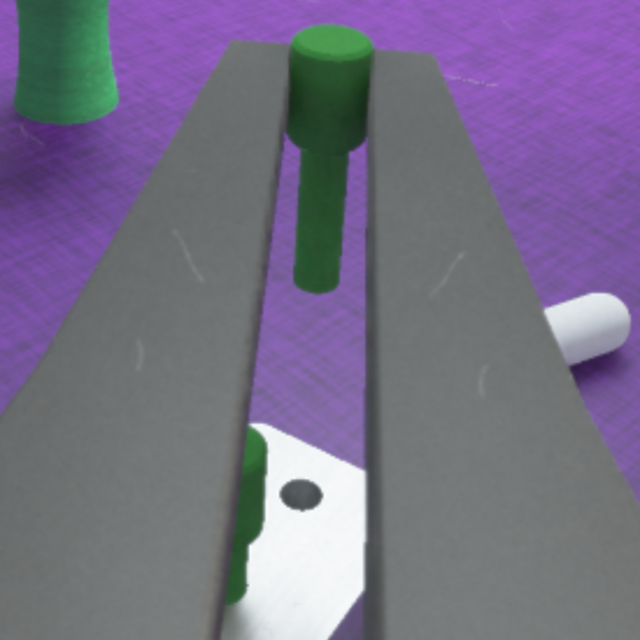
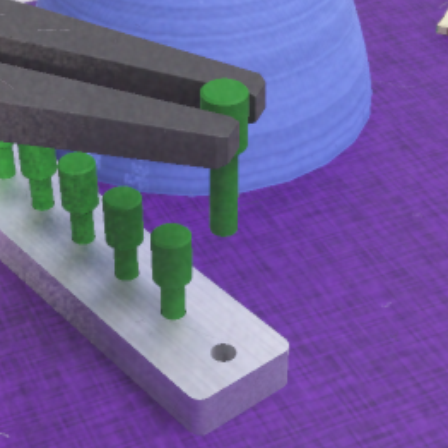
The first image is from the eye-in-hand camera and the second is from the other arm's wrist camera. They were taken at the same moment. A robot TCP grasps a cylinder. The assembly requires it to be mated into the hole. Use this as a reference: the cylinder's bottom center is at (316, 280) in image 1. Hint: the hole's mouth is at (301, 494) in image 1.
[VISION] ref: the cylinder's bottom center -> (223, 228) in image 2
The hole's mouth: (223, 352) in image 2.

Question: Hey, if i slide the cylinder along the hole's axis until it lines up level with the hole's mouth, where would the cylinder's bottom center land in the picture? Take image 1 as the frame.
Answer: (301, 494)
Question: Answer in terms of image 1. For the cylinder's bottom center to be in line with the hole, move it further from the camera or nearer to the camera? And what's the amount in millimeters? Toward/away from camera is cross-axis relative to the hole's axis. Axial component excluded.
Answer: 0.0 mm
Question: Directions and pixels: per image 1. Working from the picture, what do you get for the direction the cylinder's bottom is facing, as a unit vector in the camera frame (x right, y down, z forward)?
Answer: [-0.05, 0.90, 0.43]
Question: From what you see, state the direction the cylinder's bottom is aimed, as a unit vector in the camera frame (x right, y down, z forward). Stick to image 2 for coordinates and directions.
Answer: [0.01, 0.73, 0.68]
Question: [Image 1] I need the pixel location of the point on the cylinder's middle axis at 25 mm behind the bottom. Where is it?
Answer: (329, 80)
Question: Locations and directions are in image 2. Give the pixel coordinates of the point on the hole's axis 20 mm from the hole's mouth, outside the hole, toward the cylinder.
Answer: (223, 278)
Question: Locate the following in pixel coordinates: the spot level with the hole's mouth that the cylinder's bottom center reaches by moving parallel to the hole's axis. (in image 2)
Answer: (223, 352)
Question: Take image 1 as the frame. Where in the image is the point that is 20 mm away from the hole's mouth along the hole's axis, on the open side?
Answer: (309, 366)
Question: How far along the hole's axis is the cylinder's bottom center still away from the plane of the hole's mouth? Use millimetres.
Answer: 32.3 mm
